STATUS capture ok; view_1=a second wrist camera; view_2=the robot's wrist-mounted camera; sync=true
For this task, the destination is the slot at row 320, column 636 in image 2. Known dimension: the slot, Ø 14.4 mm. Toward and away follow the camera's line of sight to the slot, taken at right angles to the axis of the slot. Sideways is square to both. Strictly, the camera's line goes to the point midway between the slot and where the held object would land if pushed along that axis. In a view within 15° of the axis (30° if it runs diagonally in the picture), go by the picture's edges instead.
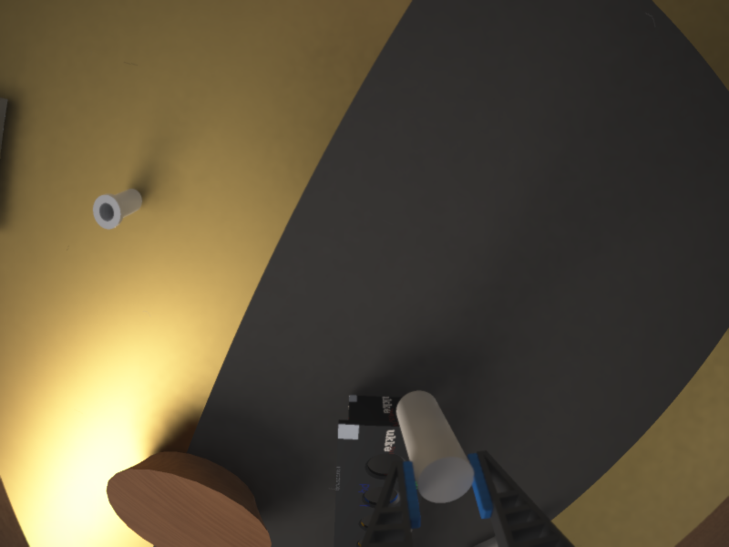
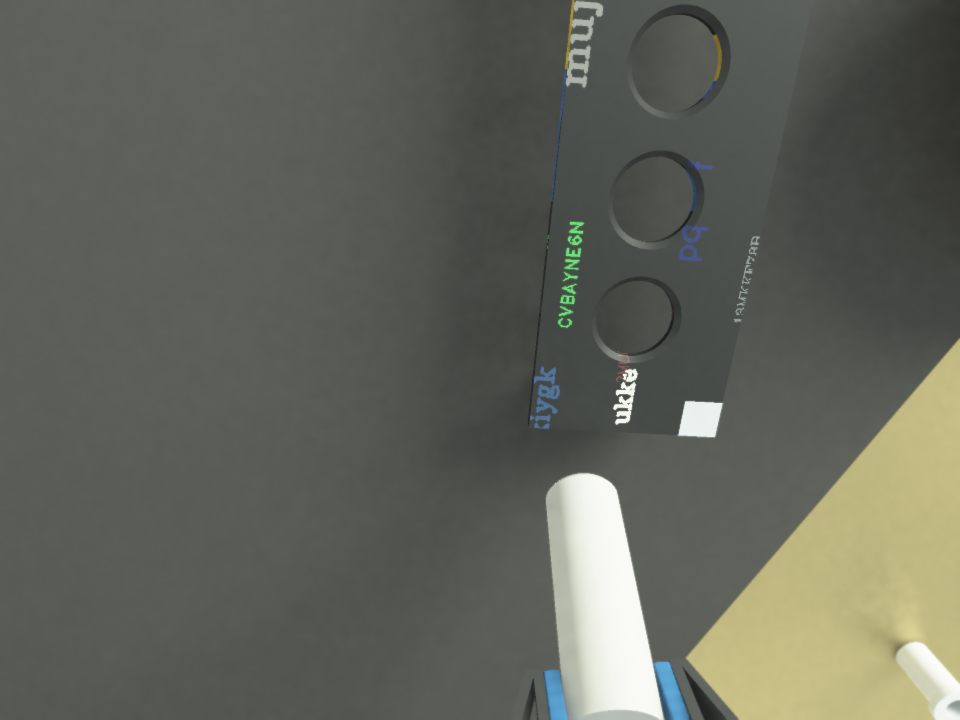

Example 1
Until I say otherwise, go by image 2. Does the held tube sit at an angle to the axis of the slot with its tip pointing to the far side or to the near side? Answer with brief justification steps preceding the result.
Tip at (580, 495)
30 mm back along its center line: (602, 643)
If it were straight, that would be at (615, 605)
The difference has a component of 36.0 px to the far side
At about 5.14 px/mm, that's 36.0 / 5.14 = 7.0 mm
Its tail end leans asin(7.0 / 30) = 13° that way, so its tip points to the near side
Final answer: near side
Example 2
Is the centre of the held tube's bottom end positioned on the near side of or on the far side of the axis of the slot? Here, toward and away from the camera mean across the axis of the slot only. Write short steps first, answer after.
Image 2: tip at (580, 495), slot at (636, 320)
Image 1: tip at (416, 408), slot at (386, 467)
Let g be the gap along the axis, d the offset away from image 2's camera, and s the offset to the right in image 2
s ≈ -24.0 mm
In image 2 it looks 19.1 mm out along the axis: 0.39 g + 0.89 d + 0.24 s = 19.1
In image 1 it looks -18.9 mm out along the axis: 0.76 g - 0.59 d + 0.26 s = -18.9
Solving: g = 3.8 mm, d = 26.3 mm
Final answer: far side
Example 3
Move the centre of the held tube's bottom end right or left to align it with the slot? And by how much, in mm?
right, 24.0 mm
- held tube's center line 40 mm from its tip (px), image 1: (443, 474)
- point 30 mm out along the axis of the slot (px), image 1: (390, 530)
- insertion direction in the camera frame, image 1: [-0.01, -0.38, 0.92]
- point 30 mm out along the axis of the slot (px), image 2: (693, 385)
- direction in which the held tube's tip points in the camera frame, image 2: [0.02, -0.60, 0.80]
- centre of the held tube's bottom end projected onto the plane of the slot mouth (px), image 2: (577, 484)
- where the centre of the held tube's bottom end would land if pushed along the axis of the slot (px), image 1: (415, 401)
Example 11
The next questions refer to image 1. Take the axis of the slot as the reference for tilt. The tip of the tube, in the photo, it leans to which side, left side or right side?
left
